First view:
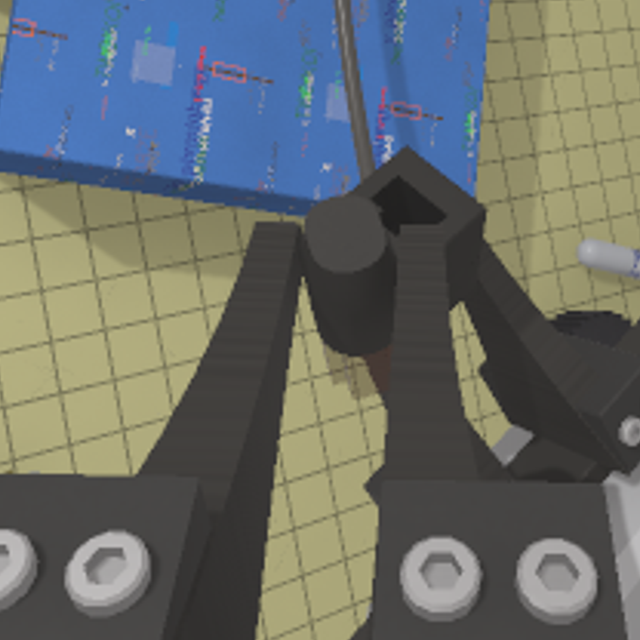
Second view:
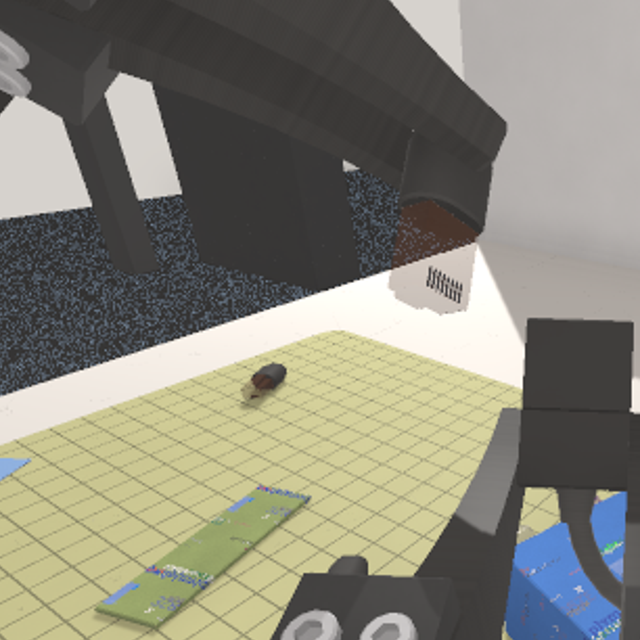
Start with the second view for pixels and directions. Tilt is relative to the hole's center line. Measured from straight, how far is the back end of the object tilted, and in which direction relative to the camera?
4.8°, away from the camera
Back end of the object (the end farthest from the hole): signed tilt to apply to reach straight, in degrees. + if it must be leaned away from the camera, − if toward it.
-4.8°
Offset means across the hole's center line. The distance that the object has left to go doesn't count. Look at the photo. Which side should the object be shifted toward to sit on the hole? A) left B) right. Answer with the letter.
B
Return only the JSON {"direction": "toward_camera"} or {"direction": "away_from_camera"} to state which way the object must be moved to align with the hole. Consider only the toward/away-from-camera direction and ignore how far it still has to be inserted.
{"direction": "away_from_camera"}
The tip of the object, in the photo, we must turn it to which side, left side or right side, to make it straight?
right
